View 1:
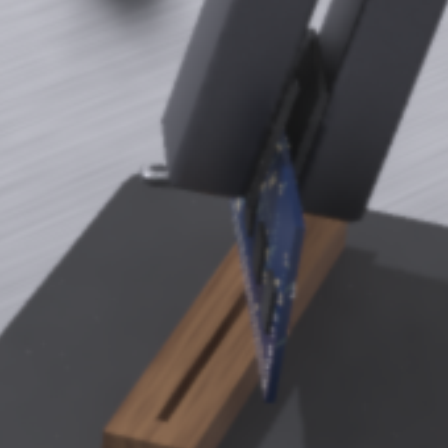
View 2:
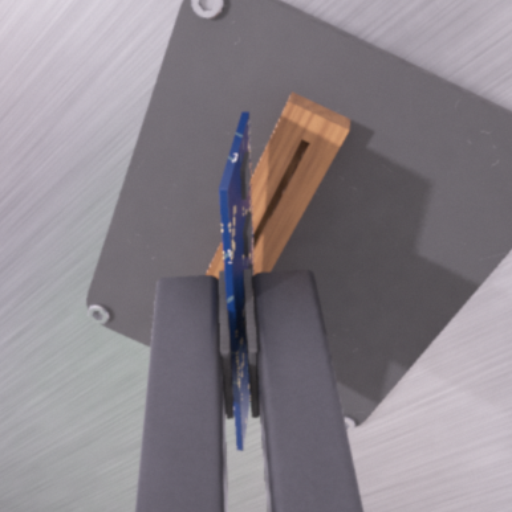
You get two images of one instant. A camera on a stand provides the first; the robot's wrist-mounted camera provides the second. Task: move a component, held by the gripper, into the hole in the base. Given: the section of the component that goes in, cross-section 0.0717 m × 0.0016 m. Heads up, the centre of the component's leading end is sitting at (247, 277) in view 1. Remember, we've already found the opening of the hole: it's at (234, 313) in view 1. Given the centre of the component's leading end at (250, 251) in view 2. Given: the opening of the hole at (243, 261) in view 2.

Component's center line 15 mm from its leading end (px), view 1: (260, 201)
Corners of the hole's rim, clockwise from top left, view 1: (291, 219), (302, 222), (169, 419), (156, 416)
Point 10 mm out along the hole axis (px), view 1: (238, 261)
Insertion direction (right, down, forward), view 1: [-0.10, 0.92, 0.37]
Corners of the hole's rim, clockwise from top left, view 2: (299, 142), (308, 146), (200, 352), (194, 349)
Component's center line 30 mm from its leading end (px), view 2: (235, 332)
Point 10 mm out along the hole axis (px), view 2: (236, 283)
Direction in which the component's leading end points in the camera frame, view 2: [0.15, -0.63, 0.76]
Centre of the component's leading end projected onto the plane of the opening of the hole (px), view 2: (253, 243)
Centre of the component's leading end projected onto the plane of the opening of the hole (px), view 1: (245, 296)

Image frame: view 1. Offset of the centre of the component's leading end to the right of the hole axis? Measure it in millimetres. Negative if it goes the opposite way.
2

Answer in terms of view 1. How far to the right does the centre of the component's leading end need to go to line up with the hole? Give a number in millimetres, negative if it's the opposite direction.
-2

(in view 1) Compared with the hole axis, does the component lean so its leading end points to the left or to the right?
Left

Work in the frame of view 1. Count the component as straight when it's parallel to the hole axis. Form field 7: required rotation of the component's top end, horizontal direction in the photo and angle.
Left, 4°

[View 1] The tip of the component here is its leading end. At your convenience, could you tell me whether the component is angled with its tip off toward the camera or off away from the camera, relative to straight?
Away

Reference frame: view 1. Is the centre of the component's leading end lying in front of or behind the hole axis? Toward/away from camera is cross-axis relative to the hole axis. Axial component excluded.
Behind

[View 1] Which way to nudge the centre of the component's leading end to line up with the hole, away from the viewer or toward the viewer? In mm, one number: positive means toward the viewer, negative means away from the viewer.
6

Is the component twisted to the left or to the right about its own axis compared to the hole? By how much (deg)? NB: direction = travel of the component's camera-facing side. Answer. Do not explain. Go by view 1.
Right, 24°

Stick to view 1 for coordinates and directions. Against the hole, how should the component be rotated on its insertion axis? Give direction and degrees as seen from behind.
Clockwise 24°
